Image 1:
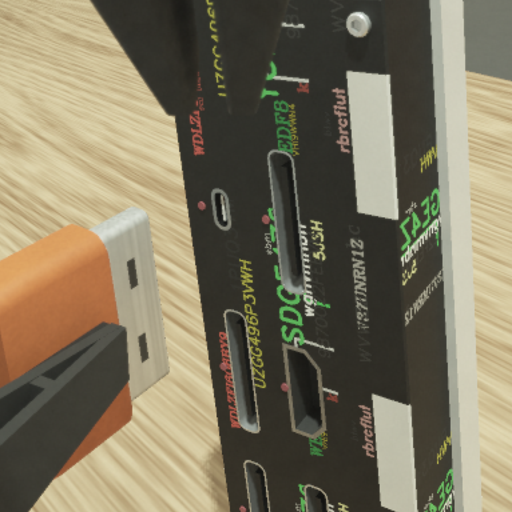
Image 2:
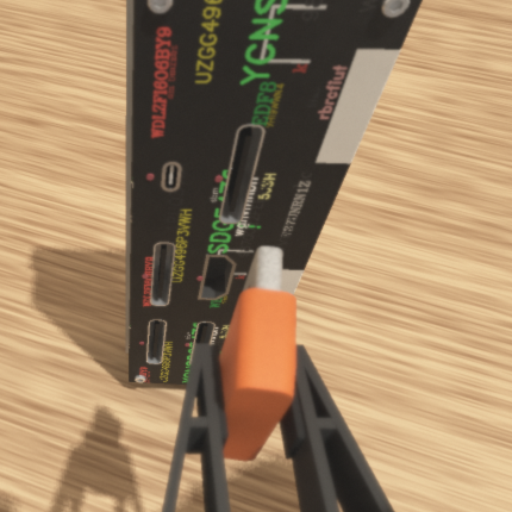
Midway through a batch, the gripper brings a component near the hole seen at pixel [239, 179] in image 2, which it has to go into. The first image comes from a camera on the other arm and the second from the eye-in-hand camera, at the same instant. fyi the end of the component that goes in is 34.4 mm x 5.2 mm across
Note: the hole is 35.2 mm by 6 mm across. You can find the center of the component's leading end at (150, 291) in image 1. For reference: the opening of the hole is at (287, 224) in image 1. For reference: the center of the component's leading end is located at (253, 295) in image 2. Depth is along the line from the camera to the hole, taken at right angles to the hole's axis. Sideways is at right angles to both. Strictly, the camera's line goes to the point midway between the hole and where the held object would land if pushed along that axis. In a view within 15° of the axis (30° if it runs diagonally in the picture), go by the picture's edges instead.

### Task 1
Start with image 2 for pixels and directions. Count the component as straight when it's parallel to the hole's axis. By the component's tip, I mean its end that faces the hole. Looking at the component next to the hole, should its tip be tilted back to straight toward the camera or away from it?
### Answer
Its tip should be tilted back toward the camera.

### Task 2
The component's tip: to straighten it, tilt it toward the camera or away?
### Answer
Toward, by 1.5°.

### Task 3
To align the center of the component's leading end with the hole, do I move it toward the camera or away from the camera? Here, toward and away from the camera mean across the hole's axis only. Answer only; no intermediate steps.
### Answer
away

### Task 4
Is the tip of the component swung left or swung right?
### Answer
It's swung right.
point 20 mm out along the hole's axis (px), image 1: (235, 267)
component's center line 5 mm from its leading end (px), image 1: (130, 305)
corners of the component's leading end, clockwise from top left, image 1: (128, 204), (148, 210), (171, 376), (152, 366)
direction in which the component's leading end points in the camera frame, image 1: [0.61, -0.27, 0.74]
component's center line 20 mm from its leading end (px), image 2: (248, 373)
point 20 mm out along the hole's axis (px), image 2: (243, 235)
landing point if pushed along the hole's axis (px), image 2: (243, 155)
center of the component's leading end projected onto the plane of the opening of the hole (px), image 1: (282, 190)

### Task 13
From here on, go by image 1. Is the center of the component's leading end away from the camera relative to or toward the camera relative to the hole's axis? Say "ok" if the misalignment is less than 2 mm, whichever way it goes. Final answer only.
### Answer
toward
